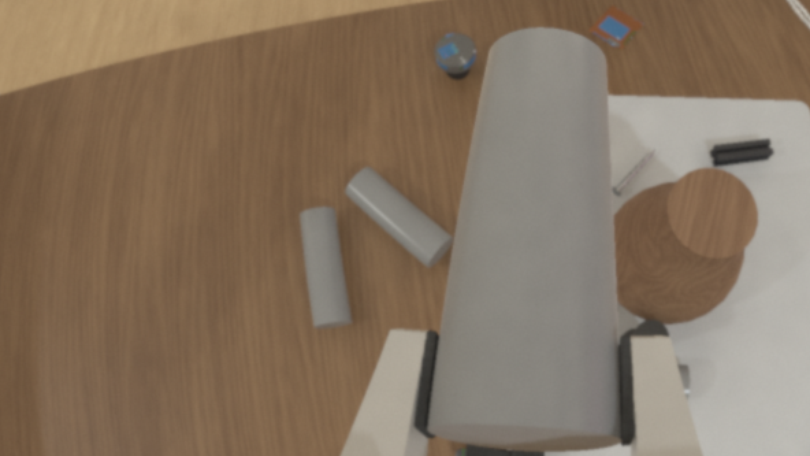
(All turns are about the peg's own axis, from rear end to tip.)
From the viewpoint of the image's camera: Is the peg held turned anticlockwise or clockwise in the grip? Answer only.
Clockwise

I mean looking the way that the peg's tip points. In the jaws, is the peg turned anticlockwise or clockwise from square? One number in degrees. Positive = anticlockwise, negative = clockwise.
-6

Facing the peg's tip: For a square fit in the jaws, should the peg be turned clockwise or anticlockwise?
Clockwise
